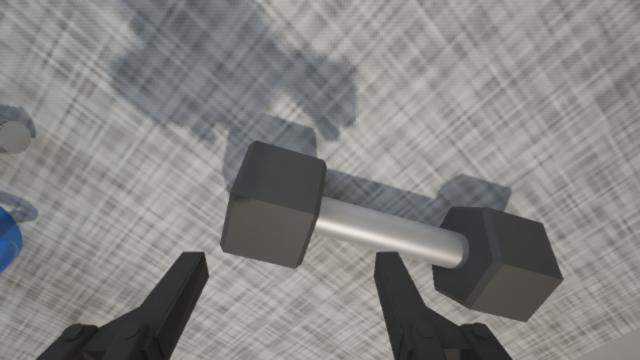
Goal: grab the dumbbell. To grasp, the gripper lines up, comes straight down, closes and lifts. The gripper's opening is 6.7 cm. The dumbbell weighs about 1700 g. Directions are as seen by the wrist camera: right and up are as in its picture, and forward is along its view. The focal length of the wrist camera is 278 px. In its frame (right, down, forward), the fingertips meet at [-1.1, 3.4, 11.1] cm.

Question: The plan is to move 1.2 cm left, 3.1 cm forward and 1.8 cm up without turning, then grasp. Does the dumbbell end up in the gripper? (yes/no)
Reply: no
